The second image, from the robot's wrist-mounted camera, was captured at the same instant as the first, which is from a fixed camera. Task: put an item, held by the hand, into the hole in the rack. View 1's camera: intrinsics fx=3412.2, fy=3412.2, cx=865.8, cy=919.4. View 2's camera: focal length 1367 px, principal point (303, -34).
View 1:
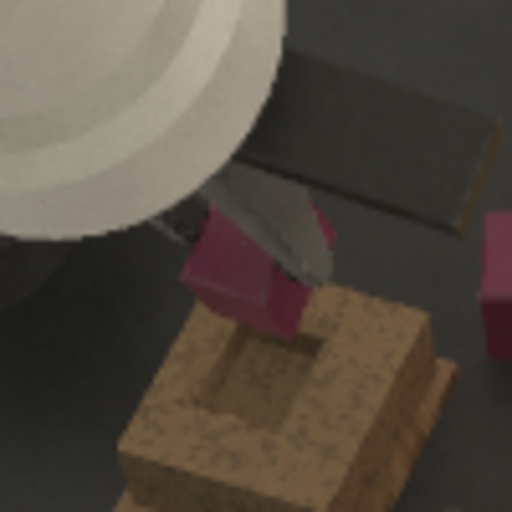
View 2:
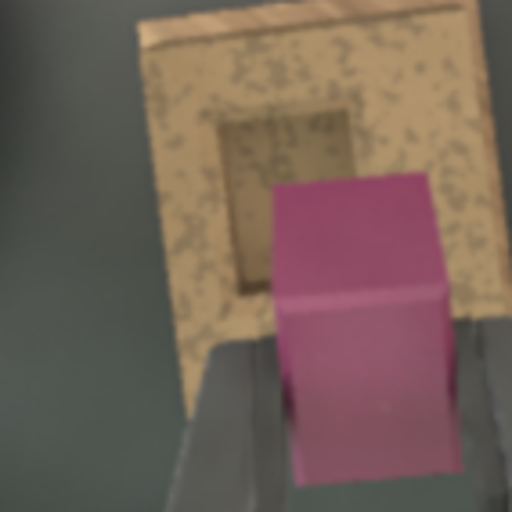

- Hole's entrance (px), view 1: (258, 365)
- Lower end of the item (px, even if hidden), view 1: (275, 275)
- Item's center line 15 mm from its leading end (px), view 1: (252, 246)
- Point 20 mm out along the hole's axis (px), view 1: (241, 297)
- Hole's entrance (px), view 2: (292, 206)
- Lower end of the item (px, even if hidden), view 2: (358, 260)
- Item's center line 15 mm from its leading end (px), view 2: (366, 351)
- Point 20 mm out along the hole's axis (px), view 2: (282, 242)
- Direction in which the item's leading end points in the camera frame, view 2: [-0.02, -0.37, 0.93]
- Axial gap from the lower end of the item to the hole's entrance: 30.6 mm
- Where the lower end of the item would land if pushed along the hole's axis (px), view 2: (359, 201)
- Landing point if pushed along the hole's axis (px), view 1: (299, 379)

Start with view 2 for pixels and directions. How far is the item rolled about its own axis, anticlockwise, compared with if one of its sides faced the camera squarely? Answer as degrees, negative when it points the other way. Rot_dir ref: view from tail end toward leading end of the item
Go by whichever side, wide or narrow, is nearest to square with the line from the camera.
0.0

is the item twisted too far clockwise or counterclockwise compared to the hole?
clockwise

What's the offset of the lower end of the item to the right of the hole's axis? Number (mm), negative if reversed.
8.5

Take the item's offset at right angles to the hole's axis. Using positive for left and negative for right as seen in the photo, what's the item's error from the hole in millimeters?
-8.5 mm

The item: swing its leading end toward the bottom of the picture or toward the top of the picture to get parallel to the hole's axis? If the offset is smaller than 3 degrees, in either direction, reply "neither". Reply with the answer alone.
Down

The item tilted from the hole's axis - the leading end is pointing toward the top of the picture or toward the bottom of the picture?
Up
